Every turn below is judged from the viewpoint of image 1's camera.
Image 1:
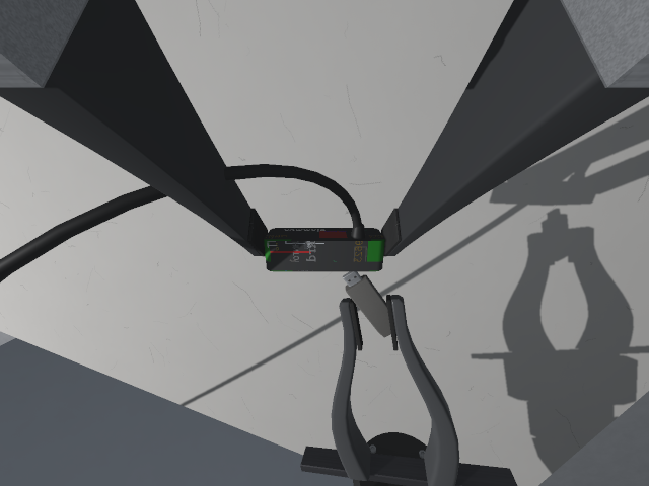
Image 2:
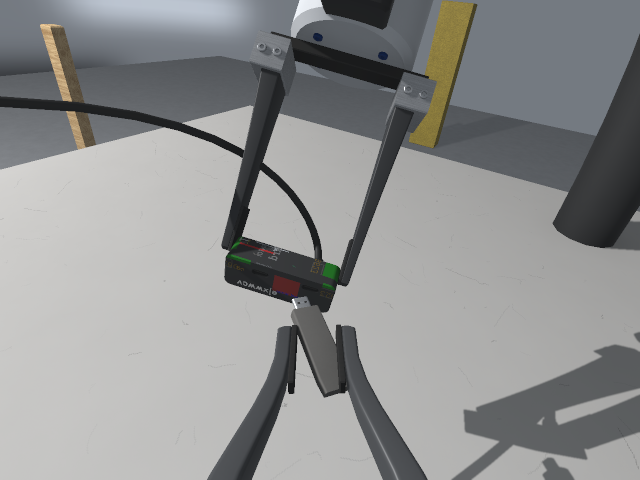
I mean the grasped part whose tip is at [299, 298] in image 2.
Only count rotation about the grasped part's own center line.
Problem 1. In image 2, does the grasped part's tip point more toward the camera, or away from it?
Away
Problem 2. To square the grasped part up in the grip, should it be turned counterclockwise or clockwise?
Clockwise
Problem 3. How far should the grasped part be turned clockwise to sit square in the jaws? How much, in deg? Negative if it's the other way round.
14
